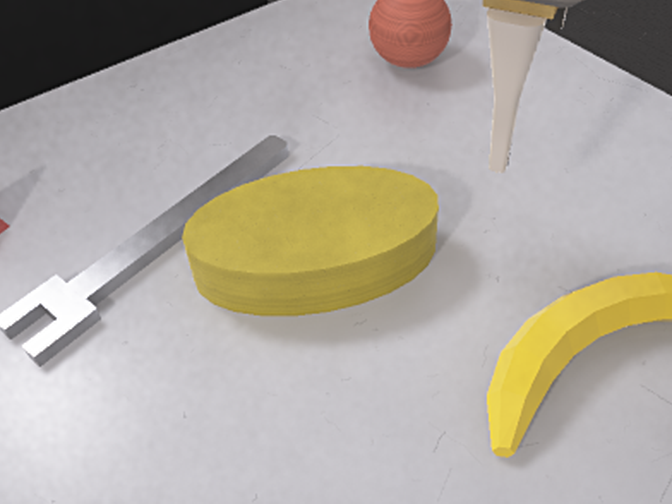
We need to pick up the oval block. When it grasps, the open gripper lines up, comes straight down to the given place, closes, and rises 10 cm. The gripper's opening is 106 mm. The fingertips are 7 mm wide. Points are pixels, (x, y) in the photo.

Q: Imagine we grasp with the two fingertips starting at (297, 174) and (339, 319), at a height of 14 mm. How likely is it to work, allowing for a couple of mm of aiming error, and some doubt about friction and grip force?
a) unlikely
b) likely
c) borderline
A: b
